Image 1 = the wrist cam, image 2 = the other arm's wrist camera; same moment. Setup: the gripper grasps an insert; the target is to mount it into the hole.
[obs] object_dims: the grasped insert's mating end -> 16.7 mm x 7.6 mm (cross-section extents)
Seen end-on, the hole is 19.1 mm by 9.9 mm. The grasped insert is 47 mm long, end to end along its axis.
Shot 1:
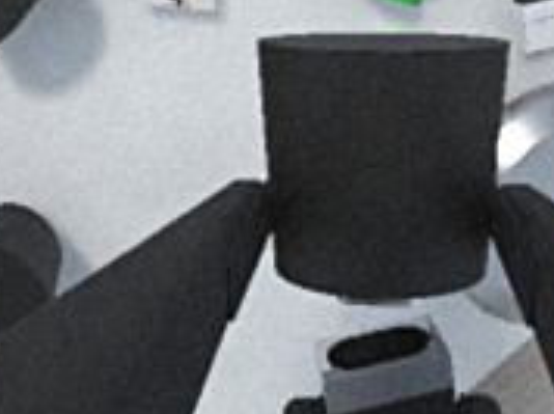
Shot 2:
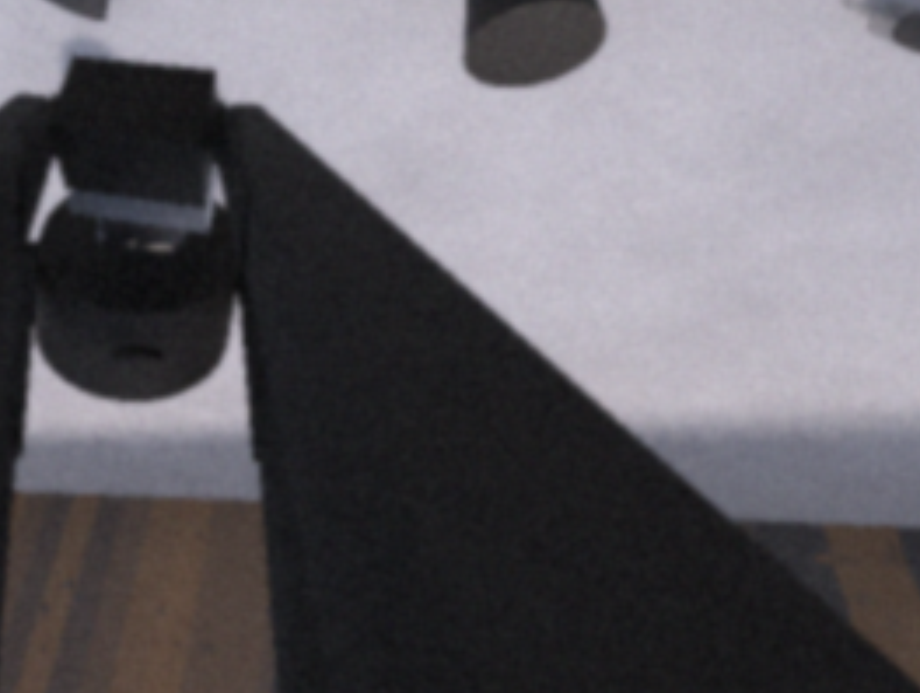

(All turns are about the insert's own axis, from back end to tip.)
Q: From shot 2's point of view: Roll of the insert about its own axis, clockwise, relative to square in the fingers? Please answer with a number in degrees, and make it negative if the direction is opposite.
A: 0
